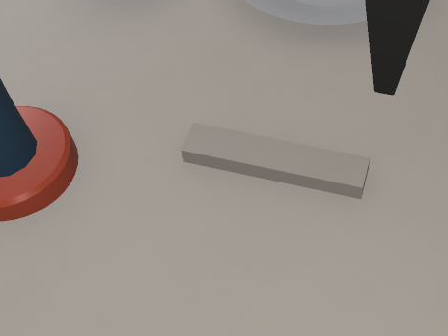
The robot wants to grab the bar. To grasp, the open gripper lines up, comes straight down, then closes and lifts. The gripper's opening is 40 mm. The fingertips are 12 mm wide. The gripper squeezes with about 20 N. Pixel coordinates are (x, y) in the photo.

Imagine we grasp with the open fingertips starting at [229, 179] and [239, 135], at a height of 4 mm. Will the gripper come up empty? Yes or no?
No
